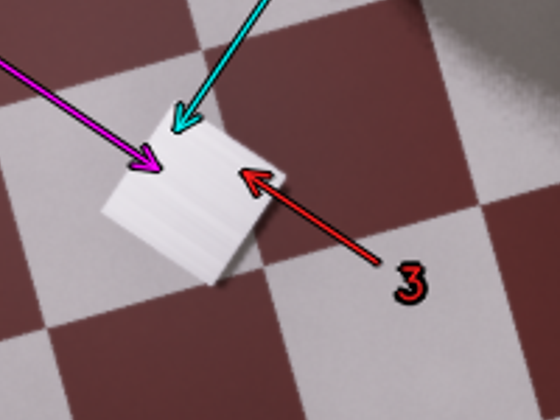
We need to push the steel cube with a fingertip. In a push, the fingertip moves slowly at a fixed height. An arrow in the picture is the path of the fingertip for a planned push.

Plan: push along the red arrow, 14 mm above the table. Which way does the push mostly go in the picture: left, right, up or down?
left

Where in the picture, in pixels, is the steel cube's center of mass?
[193, 192]

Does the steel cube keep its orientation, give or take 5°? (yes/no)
no
